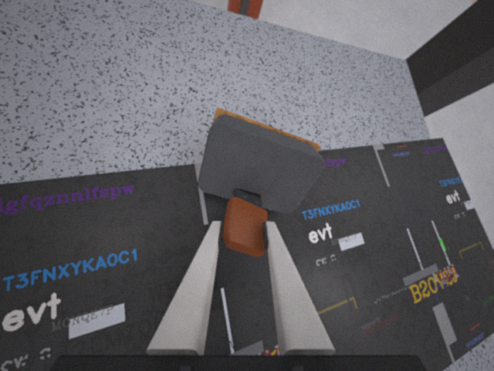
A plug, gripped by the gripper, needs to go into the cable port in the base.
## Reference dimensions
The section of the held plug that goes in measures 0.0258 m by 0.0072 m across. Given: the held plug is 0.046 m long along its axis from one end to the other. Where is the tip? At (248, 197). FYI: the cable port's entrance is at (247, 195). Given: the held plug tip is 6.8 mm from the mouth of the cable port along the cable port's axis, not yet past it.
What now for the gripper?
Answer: Swing the plug's rear end 2° right and 7° toward the camera, pivoting on its tip. Twist it 13° counterclockwise, as seen from its rear end. Move the plug 0.9 mm left and 3.4 mm away from the camera. Then push it straight in.
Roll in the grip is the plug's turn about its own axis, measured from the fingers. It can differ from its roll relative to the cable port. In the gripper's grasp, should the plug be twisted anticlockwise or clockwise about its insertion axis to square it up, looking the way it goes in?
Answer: Anticlockwise
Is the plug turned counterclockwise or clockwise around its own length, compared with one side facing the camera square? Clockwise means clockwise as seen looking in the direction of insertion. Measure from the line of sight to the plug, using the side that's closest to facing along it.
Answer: clockwise
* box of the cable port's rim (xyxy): [232, 188, 261, 201]
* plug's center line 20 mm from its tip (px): (247, 216)
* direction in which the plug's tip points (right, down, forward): [0.05, -0.68, 0.74]
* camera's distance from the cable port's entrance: 14.9 cm
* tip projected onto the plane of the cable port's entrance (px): (248, 192)
